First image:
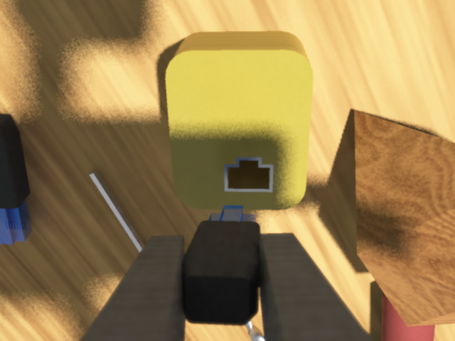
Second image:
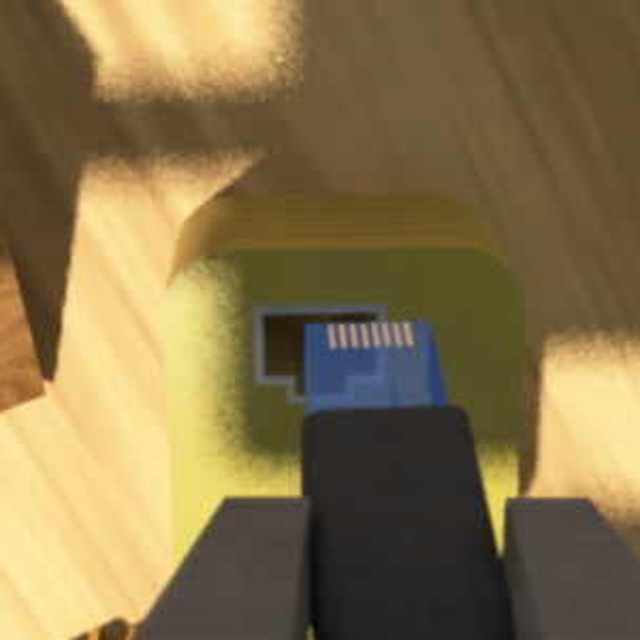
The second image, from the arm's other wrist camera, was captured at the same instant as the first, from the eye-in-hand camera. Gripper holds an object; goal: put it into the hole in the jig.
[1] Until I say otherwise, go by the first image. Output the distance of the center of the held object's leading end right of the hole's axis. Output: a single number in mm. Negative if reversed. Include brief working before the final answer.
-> Tip at (233, 225), hole at (248, 178)
Gap along the axis ≈ 16.4 mm
Pushed straight in, it lands at (235, 194)
Its miss has a component of 12.1 px left
Scale that way ≈ 3.48 px/mm
Offset = 12.1 / 3.48 = 3.5 mm
=> -3.5
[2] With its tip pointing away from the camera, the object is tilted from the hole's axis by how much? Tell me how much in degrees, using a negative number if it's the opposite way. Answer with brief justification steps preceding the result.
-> If it were straight, the object would be seen about 34° from end-on
It's seen about 17° from end-on
Its rear end leans 34 - 17 = 17° closer to the camera, so its tip points farther from the camera
=> 17
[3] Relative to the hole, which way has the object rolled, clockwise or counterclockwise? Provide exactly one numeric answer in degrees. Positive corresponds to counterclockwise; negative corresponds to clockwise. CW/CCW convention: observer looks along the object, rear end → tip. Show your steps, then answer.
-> Across its tip, its midline runs from (211, 225) to (255, 226)
Matched to the hole, that would run from (211, 225) to (255, 226)
So it's rolled about 0°
=> 0
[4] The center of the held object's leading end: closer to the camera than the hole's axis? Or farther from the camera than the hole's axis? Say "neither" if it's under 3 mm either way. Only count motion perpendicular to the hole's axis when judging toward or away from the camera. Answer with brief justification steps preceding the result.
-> The first image: tip at (233, 225), hole at (248, 178)
The second image: tip at (366, 349), hole at (320, 344)
Let g be the gap along the axis, d the offset away from the first image's camera, and s the offset to the right in the first image
s ≈ -3.5 mm
In the first image it looks 12.5 mm out along the axis: 0.47 g + 0.88 d + 0.02 s = 12.5
In the second image it looks 1.0 mm out along the axis: 0.34 g - 0.93 d - 0.14 s = 1.0
Solving: g = 16.5 mm, d = 5.5 mm
=> farther
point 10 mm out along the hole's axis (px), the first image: (248, 195)
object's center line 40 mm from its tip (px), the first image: (219, 289)
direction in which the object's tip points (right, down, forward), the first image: [0.08, -0.18, 0.98]
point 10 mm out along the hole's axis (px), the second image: (324, 378)
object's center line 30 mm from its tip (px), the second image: (402, 583)
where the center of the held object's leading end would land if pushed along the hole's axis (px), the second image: (355, 295)
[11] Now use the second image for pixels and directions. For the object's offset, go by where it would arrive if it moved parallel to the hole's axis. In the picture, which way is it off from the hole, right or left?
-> right
